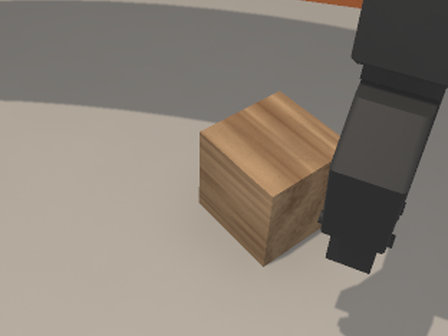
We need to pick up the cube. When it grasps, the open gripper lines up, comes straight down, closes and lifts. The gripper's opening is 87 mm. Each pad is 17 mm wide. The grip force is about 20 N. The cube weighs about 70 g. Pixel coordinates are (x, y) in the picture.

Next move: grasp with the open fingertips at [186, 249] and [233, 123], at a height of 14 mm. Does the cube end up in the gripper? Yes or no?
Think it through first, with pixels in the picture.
Way in: clear.
The fingers overlap it by 35 mm from their tips.
They meet a corner or a slope.
That's too steep for friction to hold.
Answer: No
